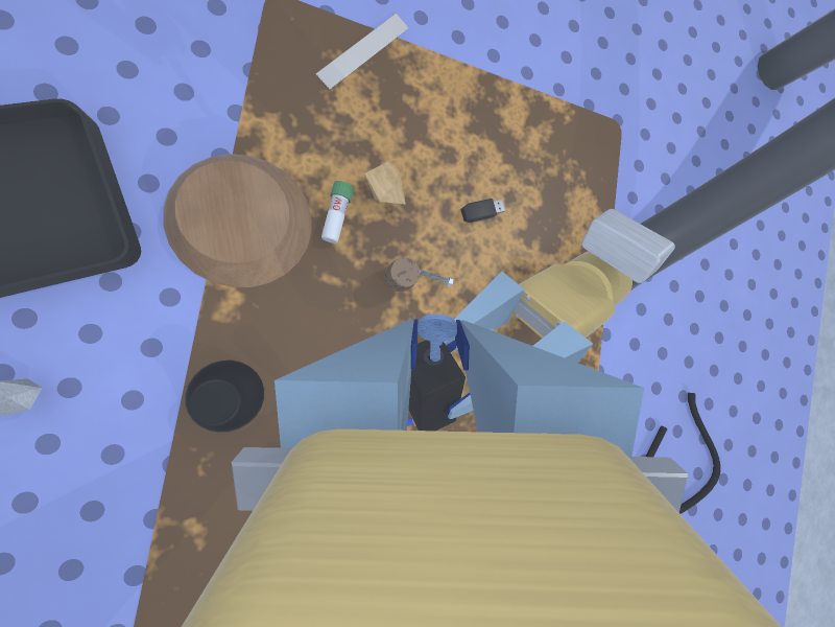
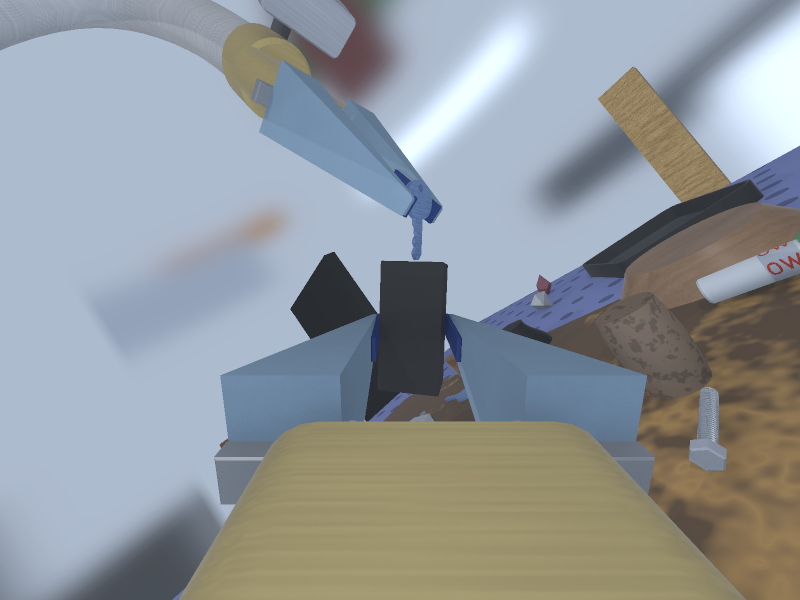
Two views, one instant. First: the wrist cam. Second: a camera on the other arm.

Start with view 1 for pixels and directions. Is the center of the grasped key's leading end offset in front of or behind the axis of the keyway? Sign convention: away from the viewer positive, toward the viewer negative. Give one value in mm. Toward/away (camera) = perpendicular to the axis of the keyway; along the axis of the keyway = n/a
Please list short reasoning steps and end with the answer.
View 1: tip at (435, 360), keyway at (433, 356)
View 2: tip at (415, 259), keyway at (421, 262)
Let g be the gap along the axis, d the offset away from view 1's camera, and s the offset to the right in view 1
s ≈ 1.1 mm
In view 1 it looks -2.0 mm out along the axis: 0.52 g + 0.86 d = -2.0
In view 2 it looks 1.3 mm out along the axis: 1.0 g + 0.03 d + 0.04 s = 1.3
Solving: g = 1.4 mm, d = -3.1 mm
So: -3.1
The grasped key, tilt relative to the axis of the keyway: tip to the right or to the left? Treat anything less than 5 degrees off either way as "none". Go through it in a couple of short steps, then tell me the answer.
Tip at (435, 360)
30 mm back along its center line: (437, 331)
If it were straight, that would be at (437, 331)
The difference has a component of 0.2 px to the left
At about 1.88 px/mm, that's 0.2 / 1.88 = 0.1 mm
Its tail end leans asin(0.1 / 30) = 0° that way
So: none
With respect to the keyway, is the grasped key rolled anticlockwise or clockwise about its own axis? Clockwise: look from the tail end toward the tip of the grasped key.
Clockwise
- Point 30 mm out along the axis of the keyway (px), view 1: (435, 327)
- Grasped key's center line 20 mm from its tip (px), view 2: (417, 223)
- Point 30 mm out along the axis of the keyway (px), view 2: (423, 206)
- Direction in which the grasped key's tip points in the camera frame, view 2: [-0.03, 1.00, 0.07]
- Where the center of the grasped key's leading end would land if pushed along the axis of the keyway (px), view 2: (415, 262)
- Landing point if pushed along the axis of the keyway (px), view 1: (435, 361)
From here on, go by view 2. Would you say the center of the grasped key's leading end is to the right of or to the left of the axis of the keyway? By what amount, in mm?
Left, 3.1 mm
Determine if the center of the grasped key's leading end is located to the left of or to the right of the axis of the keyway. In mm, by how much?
Left, 3.1 mm
